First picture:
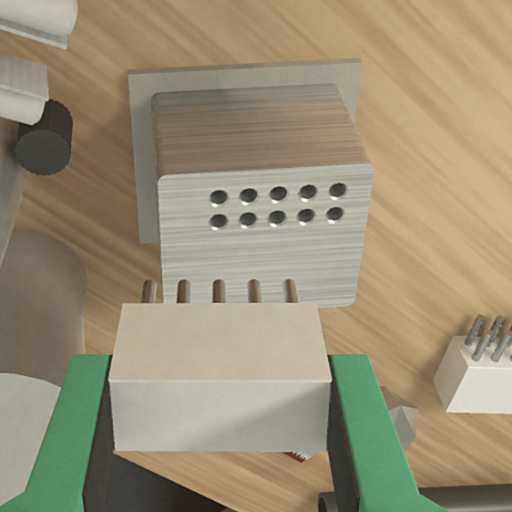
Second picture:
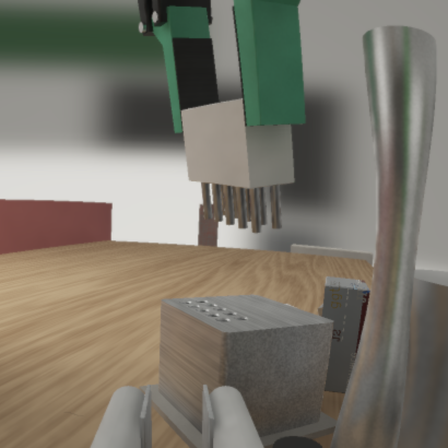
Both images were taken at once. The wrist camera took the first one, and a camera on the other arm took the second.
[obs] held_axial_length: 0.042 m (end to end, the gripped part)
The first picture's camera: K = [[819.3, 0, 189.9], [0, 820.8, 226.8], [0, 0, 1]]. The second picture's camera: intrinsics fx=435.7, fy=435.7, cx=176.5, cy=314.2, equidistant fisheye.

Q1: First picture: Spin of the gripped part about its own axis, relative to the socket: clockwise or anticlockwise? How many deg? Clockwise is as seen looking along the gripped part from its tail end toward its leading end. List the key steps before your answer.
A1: Across its leading end, its midline runs from (144, 300) to (294, 299)
Matched to the socket, that would run from (144, 300) to (294, 299)
So it's rolled about 0°
So: 0°
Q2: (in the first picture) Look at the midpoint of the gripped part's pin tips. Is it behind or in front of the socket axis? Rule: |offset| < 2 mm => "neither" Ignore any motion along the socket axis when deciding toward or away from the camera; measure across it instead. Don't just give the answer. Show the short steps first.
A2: The first picture: leading end at (219, 299), socket at (277, 206)
The second picture: leading end at (240, 222), socket at (211, 309)
Let g be the gap along the axis, d the offset away from the first picture's camera, and s the offset to the right in the first picture
s ≈ -19.1 mm
In the first picture it looks 17.4 mm out along the axis: 0.62 g + 0.78 d + 0.05 s = 17.4
In the second picture it looks 31.1 mm out along the axis: 0.98 g + 0.14 d + 0.16 s = 31.1
Solving: g = 35.5 mm, d = -4.7 mm
So: In front
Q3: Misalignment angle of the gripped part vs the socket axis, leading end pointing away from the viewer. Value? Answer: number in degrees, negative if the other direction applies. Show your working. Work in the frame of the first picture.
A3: Leading end at (219, 299)
30 mm back along its center line: (219, 379)
If it were straight, that would be at (234, 401)
The difference has a component of 21.4 px toward the viewer
At about 3.25 px/mm, that's 21.4 / 3.25 = 6.6 mm
Its tail end leans asin(6.6 / 30) = 13° that way, so its leading end points away from the viewer
So: 13
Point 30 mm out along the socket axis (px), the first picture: (297, 281)
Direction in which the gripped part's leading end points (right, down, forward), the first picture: [0.03, -0.45, 0.89]
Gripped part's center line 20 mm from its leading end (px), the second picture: (235, 165)
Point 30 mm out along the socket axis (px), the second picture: (215, 235)
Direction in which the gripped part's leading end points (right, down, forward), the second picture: [0.11, 0.91, 0.40]
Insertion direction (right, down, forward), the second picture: [-0.04, 0.97, 0.23]
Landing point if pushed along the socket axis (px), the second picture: (234, 321)
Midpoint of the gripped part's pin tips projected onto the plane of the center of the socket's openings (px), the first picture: (204, 207)
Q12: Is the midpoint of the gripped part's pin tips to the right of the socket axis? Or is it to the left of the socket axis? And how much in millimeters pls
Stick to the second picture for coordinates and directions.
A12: 9.0 mm right
